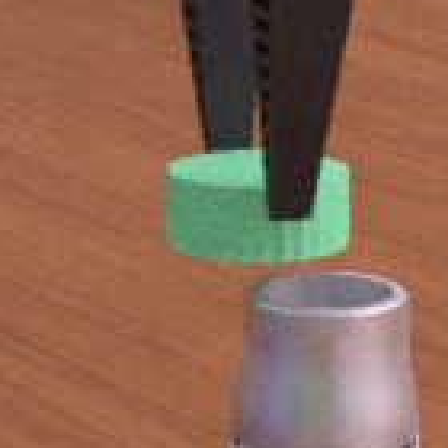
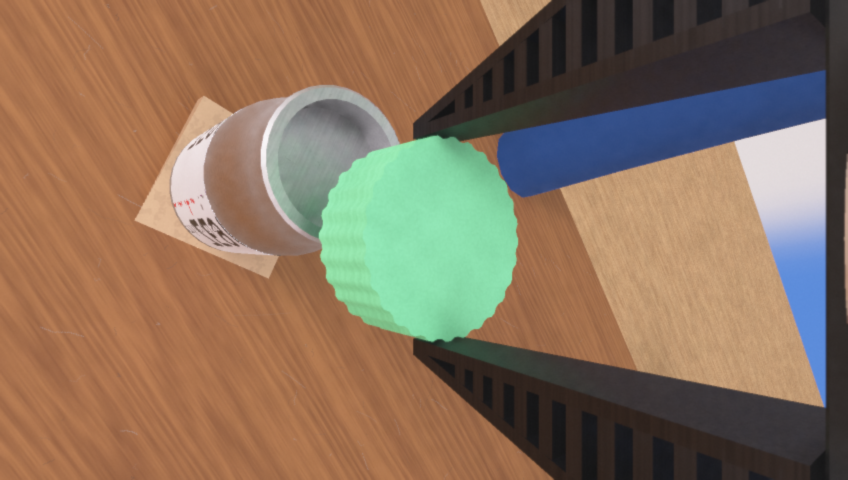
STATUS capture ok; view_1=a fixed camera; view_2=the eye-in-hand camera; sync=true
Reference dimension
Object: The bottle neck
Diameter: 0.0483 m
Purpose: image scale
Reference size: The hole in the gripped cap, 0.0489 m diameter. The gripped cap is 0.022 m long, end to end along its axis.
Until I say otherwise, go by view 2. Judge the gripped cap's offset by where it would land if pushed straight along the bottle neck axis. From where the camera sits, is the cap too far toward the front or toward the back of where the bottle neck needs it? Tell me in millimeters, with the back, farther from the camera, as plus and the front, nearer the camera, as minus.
+11.0 mm
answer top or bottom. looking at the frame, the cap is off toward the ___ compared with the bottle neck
bottom
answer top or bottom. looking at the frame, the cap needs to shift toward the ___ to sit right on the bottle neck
top
